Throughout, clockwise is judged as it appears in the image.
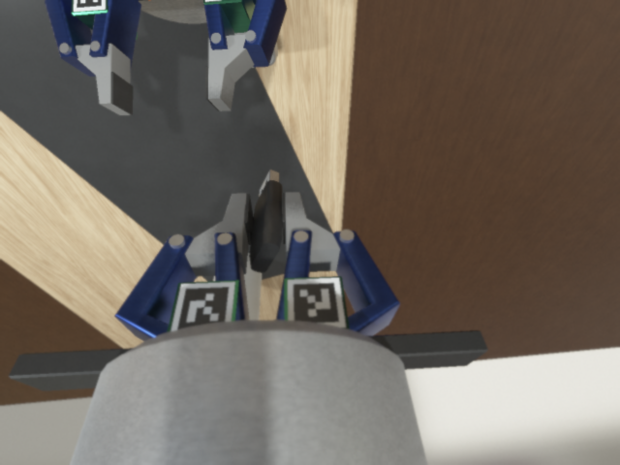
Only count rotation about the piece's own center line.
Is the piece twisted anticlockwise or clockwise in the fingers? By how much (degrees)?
Clockwise, 27°
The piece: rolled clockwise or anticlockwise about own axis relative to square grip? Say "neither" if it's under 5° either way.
Clockwise
